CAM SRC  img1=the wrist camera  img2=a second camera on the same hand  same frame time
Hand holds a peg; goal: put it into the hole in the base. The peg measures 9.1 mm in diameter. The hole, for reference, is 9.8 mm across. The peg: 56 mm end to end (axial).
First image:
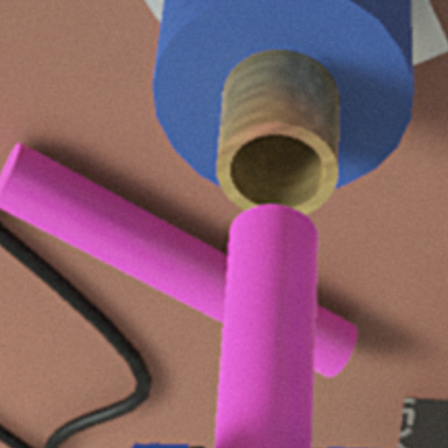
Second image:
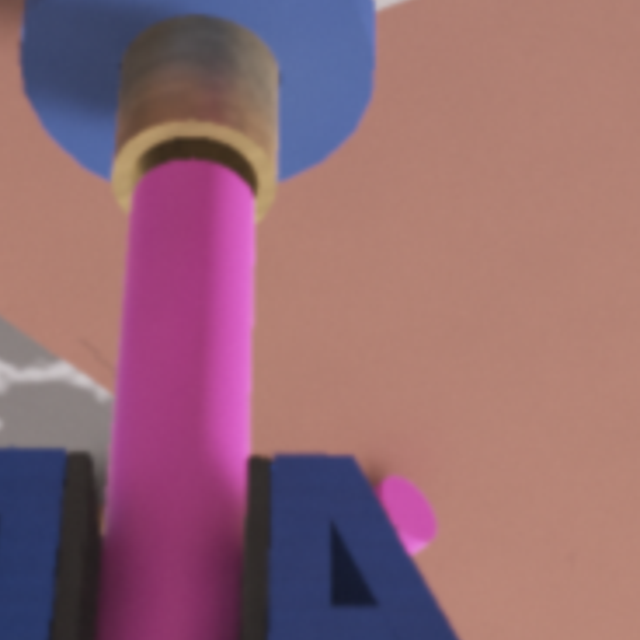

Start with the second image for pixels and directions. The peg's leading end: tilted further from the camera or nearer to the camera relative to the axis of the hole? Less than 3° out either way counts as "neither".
further
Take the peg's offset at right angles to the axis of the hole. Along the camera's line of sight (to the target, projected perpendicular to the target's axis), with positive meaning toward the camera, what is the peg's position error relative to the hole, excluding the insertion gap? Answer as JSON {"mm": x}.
{"mm": 3.3}
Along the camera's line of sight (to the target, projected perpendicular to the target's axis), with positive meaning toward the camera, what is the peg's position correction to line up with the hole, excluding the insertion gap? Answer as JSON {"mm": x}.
{"mm": -3.3}
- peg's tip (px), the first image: [274, 236]
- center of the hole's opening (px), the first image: [277, 172]
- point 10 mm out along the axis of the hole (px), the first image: [273, 243]
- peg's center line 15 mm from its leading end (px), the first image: [268, 354]
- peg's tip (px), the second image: [192, 208]
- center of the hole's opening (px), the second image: [194, 183]
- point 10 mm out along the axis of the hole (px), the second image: [188, 285]
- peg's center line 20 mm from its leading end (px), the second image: [180, 418]
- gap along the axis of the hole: 5.7 mm
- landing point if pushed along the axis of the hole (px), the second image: [195, 151]
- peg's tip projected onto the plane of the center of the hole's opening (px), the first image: [276, 197]
